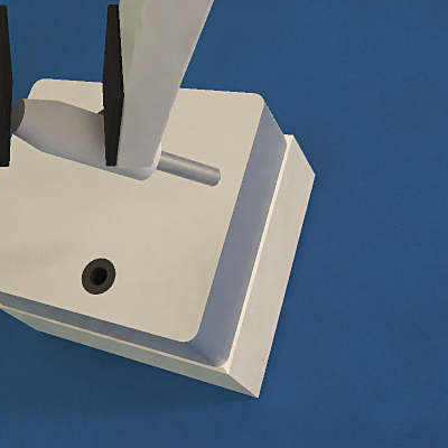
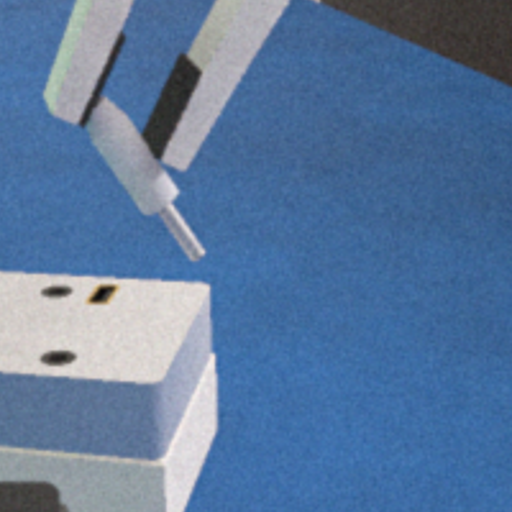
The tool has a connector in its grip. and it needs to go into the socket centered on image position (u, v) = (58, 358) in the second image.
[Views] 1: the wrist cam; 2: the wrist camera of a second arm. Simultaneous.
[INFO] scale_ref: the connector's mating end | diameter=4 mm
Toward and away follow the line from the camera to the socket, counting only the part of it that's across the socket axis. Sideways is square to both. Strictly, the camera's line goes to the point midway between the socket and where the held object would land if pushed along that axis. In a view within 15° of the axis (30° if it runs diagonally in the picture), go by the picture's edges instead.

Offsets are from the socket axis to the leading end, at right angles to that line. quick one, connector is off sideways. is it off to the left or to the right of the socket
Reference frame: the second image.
to the right

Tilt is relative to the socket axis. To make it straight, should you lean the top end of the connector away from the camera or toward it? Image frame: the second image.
away

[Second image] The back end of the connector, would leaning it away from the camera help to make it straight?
Yes

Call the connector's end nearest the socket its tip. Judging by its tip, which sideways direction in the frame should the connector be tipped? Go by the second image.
Left

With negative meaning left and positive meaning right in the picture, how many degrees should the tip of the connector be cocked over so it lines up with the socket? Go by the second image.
-31°

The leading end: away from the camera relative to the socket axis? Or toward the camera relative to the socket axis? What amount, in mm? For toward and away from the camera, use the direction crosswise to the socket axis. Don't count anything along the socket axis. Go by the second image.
away, 12.1 mm

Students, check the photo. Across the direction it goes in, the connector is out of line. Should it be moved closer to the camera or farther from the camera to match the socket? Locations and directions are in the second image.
Closer

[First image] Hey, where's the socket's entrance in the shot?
(98, 276)

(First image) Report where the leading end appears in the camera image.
(216, 177)

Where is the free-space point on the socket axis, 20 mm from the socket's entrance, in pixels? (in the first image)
(59, 245)

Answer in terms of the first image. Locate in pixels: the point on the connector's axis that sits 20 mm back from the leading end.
(137, 153)

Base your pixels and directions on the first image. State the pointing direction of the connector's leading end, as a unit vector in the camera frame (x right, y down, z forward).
[0.87, 0.28, 0.41]

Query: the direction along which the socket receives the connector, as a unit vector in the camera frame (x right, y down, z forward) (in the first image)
[0.49, 0.49, 0.72]

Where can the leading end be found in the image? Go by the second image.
(198, 257)

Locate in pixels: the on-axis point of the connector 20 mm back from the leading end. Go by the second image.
(155, 195)

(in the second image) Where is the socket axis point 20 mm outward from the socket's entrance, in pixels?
(52, 283)

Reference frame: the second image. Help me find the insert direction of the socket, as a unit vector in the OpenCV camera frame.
[0.05, 0.90, 0.44]

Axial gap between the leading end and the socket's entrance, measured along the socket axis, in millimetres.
20.3 mm

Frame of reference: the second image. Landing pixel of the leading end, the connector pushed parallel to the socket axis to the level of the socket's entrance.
(200, 331)

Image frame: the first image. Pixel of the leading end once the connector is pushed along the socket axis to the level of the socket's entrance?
(245, 216)
